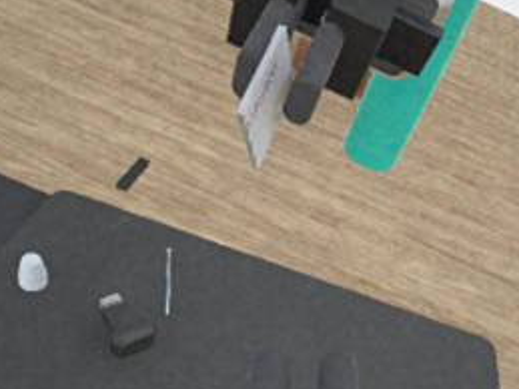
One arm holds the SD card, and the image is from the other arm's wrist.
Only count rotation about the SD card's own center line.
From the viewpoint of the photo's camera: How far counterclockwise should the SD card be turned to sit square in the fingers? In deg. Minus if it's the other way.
-19
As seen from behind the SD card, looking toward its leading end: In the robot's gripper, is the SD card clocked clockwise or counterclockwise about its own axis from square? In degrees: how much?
Clockwise, 19 deg
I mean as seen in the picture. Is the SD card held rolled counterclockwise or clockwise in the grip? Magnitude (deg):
Counterclockwise, 19 deg
